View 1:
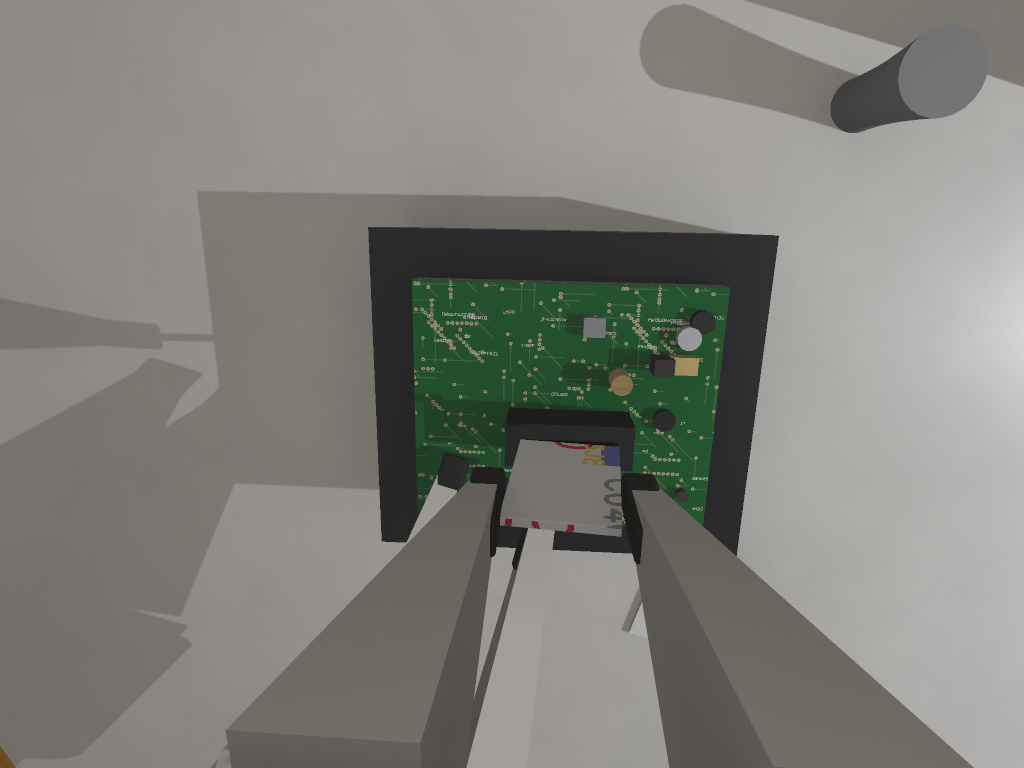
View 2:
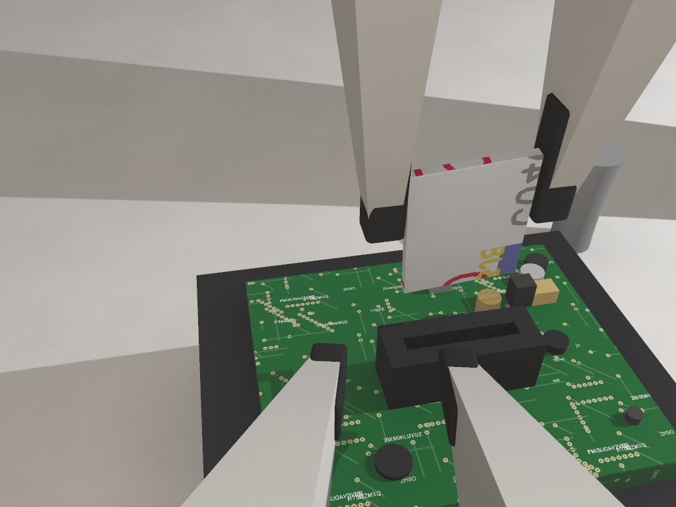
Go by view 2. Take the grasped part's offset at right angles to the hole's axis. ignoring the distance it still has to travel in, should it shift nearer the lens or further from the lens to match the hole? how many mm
nearer the lens, 4.1 mm
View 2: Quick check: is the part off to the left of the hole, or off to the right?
It's off to the left.
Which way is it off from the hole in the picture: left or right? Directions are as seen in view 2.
Left
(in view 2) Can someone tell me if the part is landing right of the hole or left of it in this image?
It's landing left of it.
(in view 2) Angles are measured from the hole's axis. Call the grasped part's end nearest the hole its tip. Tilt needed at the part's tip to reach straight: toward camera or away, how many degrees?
Toward, 10°
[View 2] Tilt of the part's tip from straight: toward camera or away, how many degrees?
Away, 10°
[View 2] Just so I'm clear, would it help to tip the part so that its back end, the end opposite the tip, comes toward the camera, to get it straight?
No
